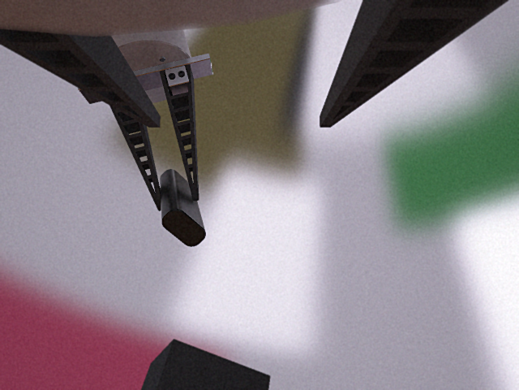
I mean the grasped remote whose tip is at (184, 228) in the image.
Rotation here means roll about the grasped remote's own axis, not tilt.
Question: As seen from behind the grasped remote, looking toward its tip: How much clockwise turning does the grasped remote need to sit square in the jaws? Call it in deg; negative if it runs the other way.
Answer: -28.3
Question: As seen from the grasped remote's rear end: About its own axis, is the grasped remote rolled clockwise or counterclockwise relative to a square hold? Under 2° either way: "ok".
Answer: Clockwise
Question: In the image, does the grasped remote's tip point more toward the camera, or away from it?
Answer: Toward
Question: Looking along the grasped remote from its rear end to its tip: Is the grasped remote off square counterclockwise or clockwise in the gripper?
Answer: Clockwise
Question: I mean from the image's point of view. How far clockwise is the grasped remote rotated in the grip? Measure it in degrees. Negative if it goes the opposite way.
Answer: -28.3
